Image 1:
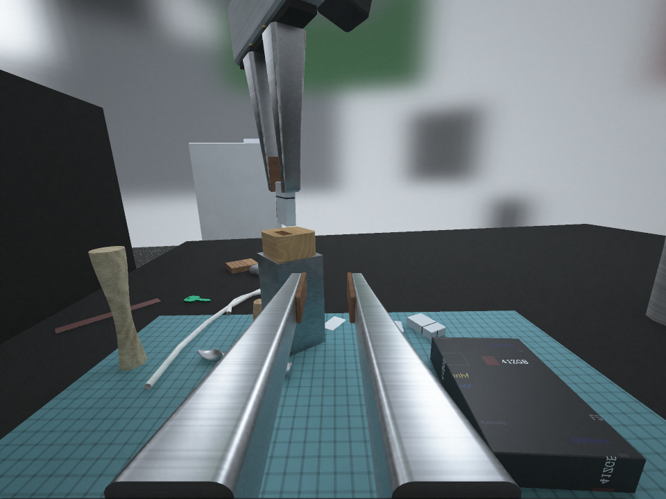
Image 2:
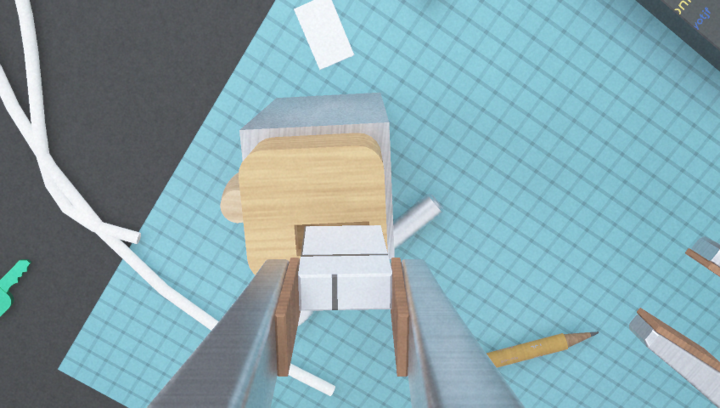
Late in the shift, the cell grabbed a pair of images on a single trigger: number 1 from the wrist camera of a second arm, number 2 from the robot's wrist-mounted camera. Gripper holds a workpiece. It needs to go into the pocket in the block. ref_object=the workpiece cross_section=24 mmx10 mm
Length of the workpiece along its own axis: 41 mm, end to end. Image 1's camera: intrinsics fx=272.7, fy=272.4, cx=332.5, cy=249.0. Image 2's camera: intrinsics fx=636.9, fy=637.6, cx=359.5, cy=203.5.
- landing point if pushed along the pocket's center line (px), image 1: (286, 233)
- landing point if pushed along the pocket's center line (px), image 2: (343, 231)

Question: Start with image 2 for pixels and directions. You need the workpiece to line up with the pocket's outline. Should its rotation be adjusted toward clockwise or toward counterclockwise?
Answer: It should be adjusted toward counterclockwise.

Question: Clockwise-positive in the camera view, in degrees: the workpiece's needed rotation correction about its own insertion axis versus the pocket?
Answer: -3°
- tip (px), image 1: (286, 224)
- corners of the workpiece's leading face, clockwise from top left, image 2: (306, 227), (378, 226), (378, 252), (307, 253)
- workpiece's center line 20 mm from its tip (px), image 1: (285, 204)
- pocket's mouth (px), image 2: (332, 238)

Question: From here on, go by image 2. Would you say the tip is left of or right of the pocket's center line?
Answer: right

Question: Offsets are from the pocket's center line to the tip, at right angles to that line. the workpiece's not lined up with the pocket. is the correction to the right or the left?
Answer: to the left

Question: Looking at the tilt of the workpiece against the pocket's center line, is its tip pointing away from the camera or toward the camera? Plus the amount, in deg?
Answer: 0 degrees
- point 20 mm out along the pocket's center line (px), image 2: (329, 260)

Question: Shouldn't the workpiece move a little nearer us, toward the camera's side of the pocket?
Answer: No

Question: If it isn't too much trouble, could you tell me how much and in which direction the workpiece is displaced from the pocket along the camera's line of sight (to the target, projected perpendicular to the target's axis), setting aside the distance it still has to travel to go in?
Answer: 3.1 mm toward the camera
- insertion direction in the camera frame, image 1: [0.02, 0.97, 0.25]
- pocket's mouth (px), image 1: (283, 232)
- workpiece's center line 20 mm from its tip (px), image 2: (344, 262)
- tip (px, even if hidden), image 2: (342, 240)

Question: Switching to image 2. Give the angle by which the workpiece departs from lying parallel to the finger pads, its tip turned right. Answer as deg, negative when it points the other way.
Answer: -2

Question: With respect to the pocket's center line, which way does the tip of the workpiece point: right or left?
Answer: left

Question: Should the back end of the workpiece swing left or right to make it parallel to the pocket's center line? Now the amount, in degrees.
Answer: left, 3 degrees
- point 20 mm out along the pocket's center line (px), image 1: (281, 213)

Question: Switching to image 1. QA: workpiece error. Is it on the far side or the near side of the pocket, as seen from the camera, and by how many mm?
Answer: Near side, 2.3 mm

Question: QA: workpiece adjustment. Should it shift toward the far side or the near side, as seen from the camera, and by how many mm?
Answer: Far side, 2.3 mm

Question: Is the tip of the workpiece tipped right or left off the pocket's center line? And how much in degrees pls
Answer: left, 1 degree
